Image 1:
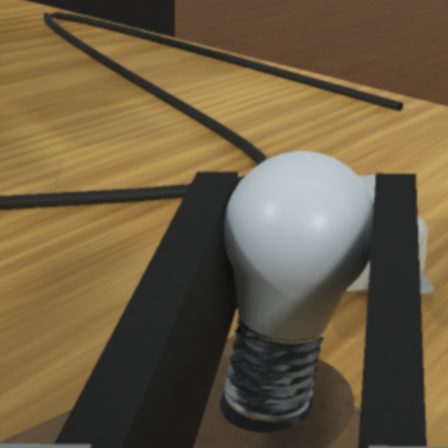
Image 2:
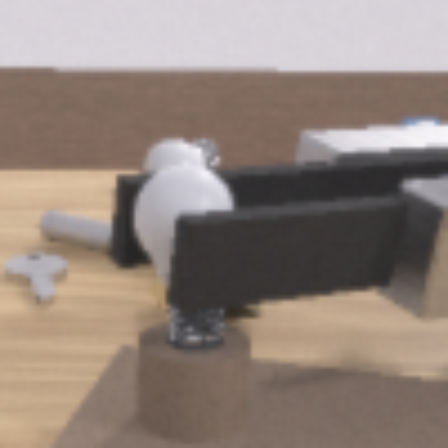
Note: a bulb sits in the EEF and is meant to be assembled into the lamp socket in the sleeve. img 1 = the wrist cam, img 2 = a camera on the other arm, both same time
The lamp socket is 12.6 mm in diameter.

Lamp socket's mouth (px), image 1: (267, 400)
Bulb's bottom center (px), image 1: (266, 398)
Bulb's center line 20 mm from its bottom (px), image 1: (294, 261)
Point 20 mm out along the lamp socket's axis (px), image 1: (272, 270)
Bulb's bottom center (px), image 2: (198, 334)
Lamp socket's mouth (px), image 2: (194, 340)
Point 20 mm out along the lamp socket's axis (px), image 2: (199, 246)
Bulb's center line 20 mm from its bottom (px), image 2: (186, 240)
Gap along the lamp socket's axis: 1.1 mm
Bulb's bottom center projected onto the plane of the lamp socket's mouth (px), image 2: (198, 339)
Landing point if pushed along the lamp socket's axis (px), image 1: (266, 405)
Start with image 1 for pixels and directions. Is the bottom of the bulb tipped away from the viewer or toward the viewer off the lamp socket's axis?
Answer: Toward
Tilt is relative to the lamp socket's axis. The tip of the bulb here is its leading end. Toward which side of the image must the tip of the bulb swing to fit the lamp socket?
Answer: Right
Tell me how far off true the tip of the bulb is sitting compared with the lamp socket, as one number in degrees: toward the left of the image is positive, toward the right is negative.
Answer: 8°
